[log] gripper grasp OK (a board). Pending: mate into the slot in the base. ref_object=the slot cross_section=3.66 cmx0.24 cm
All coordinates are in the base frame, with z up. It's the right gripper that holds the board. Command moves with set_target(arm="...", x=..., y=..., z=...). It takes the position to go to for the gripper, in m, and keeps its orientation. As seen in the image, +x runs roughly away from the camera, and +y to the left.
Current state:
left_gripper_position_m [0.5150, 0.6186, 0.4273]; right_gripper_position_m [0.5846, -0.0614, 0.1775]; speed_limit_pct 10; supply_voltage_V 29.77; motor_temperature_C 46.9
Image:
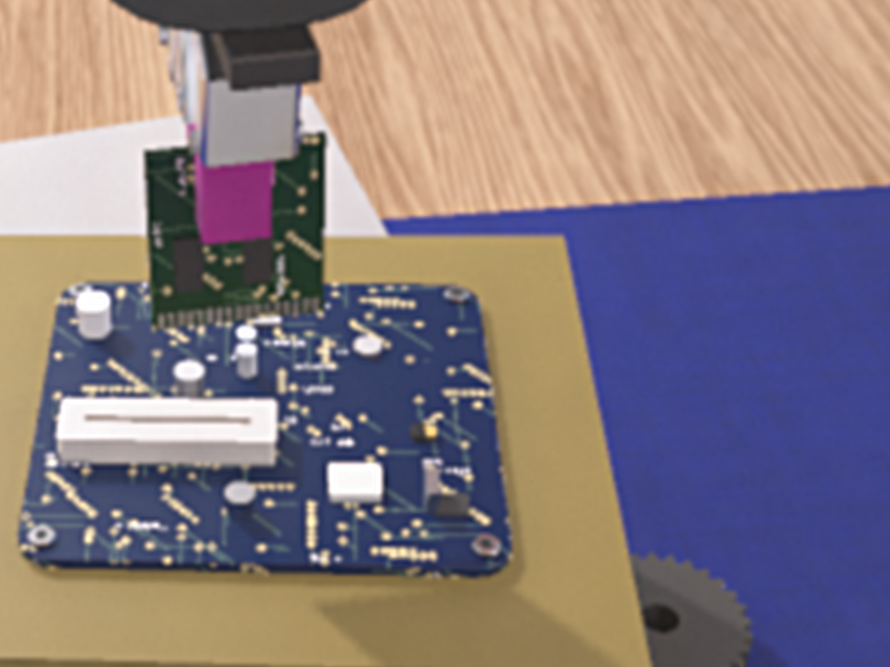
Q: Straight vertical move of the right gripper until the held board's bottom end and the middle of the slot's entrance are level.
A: set_target(arm="right", x=0.5846, y=-0.0614, z=0.1490)
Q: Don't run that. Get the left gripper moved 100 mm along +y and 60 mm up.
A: set_target(arm="left", x=0.5150, y=0.7186, z=0.4873)
